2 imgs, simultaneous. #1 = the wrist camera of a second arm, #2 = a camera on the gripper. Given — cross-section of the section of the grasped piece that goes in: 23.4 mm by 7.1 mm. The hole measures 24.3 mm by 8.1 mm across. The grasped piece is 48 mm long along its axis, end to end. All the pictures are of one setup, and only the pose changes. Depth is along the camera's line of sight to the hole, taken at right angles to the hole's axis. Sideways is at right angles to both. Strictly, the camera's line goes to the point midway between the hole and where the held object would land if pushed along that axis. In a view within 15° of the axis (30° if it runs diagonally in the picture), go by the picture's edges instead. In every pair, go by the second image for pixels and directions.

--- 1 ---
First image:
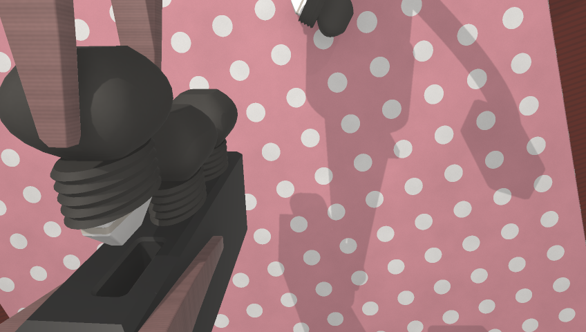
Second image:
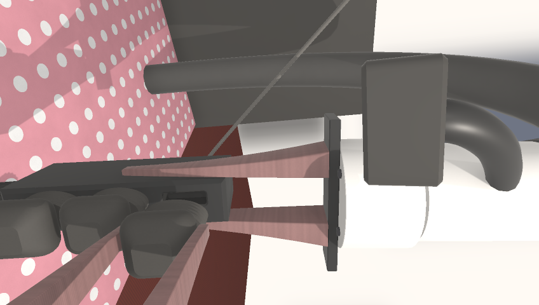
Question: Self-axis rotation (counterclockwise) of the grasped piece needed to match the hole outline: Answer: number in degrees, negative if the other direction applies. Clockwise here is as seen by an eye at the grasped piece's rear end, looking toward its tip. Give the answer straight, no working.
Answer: 0.0

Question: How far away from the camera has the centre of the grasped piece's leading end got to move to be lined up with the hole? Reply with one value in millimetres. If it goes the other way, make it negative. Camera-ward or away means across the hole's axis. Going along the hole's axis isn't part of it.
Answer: 0.1

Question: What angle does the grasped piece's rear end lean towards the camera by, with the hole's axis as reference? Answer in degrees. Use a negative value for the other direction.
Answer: -0.2

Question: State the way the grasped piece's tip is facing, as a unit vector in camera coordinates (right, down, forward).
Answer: [-0.05, -0.26, 0.96]

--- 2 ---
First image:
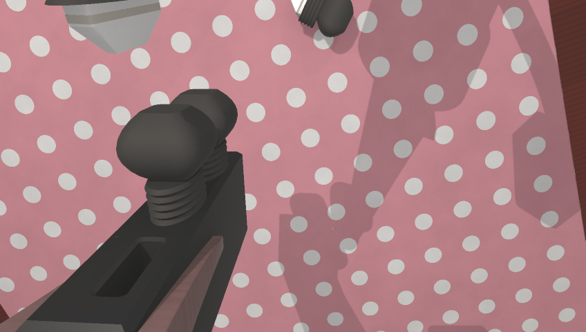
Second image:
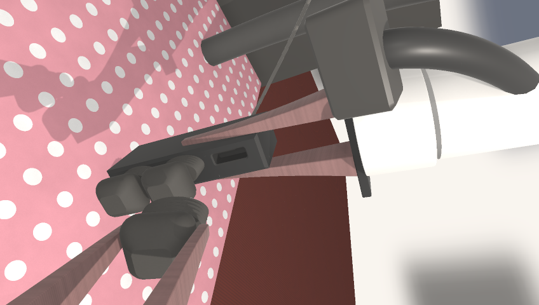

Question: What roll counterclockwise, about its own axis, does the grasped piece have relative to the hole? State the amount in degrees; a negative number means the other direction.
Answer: -14.8

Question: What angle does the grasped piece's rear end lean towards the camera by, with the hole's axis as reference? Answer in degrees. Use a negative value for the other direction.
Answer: 8.5

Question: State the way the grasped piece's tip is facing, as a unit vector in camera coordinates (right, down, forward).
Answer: [-0.03, -0.37, 0.93]

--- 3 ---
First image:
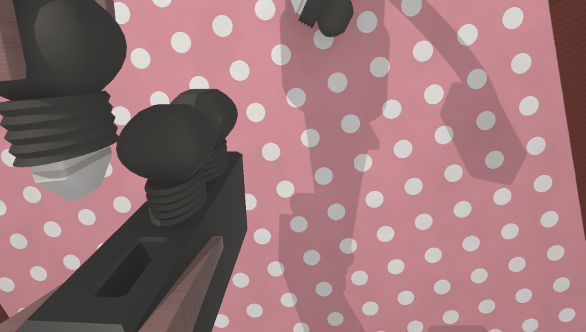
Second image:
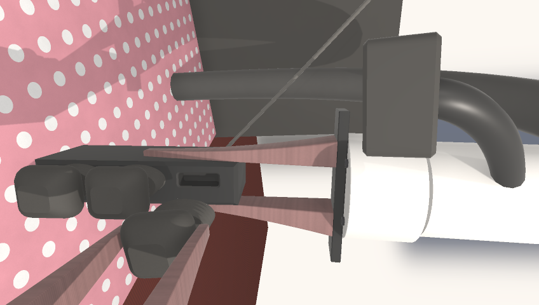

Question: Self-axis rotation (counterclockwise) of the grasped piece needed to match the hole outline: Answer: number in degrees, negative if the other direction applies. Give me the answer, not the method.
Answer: -8.2

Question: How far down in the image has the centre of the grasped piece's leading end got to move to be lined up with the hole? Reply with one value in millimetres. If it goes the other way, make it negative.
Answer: -7.2

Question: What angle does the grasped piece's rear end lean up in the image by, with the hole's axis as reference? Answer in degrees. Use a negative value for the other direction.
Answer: -4.5

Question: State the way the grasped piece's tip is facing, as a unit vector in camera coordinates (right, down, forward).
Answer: [0.10, -0.28, 0.95]

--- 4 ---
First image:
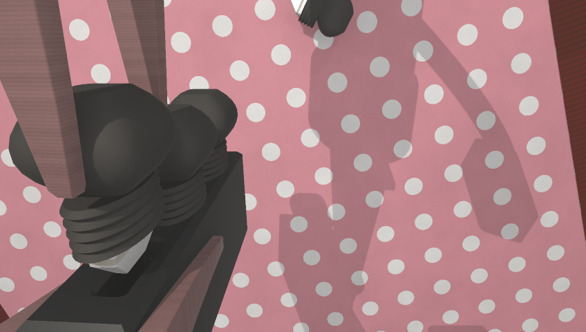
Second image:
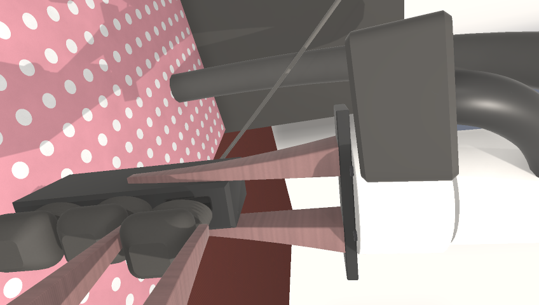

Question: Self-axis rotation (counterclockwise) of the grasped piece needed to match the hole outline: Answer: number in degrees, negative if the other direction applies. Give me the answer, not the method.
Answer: 0.0

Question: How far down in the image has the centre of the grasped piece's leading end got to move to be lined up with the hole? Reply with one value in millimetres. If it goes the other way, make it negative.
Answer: -0.3

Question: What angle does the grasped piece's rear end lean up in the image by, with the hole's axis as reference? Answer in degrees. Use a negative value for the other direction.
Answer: 0.0

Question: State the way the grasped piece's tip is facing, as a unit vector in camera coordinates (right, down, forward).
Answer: [0.04, -0.25, 0.97]
